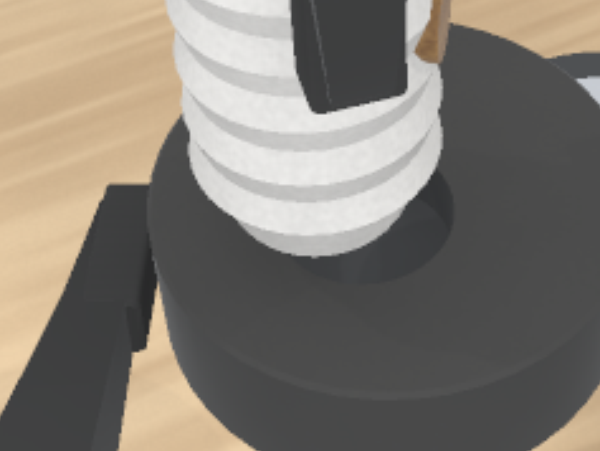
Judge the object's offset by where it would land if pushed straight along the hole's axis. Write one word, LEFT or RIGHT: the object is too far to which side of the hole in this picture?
LEFT

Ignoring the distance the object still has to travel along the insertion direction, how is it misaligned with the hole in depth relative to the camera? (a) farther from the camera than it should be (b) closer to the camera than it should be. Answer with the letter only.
b

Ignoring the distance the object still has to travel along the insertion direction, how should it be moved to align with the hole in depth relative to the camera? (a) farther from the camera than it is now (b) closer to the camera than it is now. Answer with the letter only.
a

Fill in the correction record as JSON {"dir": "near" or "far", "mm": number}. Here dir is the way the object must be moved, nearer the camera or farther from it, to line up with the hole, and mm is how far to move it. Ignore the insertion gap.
{"dir": "far", "mm": 1}
